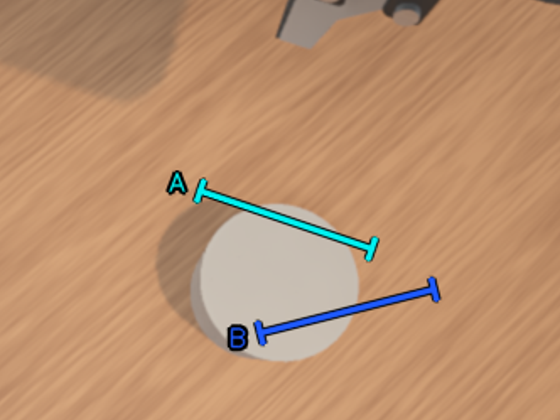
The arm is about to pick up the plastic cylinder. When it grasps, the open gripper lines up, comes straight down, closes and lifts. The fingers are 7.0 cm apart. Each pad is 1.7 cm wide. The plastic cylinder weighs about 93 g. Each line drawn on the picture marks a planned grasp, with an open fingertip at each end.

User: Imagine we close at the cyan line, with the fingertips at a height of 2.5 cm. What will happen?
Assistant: It slips out as the fingers close.
